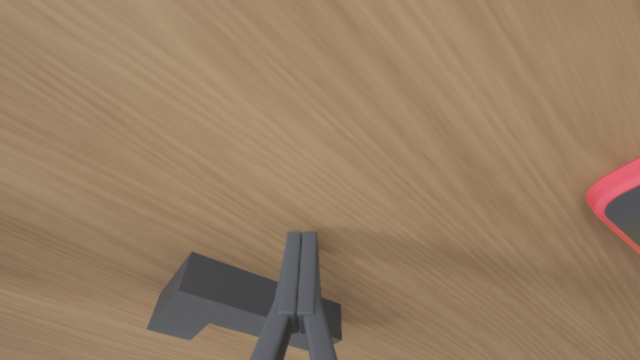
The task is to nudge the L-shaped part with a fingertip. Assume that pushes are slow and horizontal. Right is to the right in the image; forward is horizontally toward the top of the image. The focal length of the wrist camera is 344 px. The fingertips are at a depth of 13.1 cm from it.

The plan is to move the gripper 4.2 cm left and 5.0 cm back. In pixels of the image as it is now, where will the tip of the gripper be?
[220, 303]

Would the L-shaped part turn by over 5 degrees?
Yes.

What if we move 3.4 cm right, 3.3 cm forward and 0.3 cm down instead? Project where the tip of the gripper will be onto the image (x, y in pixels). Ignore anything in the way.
[405, 173]
